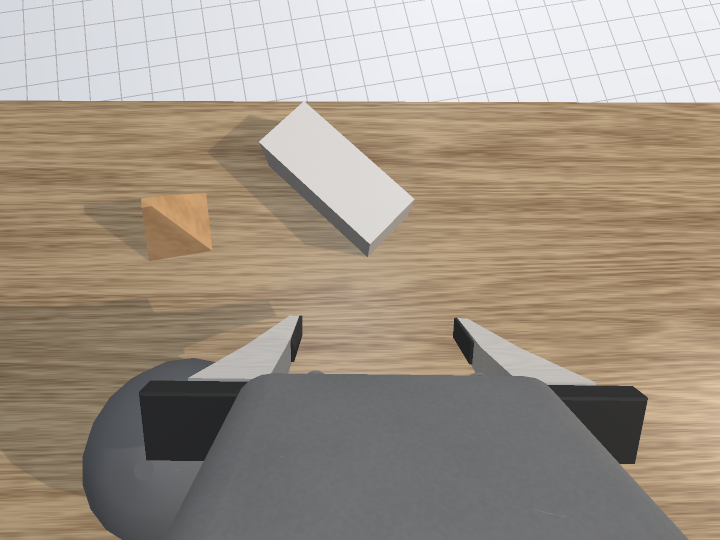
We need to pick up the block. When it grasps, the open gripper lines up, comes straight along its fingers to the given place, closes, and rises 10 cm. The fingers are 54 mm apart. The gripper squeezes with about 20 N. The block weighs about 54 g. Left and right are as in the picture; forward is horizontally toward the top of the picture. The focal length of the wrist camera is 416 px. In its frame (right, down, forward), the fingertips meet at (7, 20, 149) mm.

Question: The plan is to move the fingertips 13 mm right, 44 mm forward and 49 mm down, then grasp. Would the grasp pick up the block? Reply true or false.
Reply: false

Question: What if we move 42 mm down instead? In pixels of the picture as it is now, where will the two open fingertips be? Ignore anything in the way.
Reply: (312, 332) and (430, 333)

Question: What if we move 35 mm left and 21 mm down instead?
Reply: (221, 328) and (355, 330)

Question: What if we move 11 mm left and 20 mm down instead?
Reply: (279, 328) and (413, 330)

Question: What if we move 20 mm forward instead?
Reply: (304, 269) and (450, 272)

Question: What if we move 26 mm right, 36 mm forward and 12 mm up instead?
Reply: (377, 219) and (531, 222)

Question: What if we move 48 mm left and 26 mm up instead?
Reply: (126, 318) and (311, 321)

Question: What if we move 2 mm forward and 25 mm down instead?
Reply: (309, 323) and (438, 325)

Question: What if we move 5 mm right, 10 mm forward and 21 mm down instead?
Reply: (322, 305) and (452, 307)
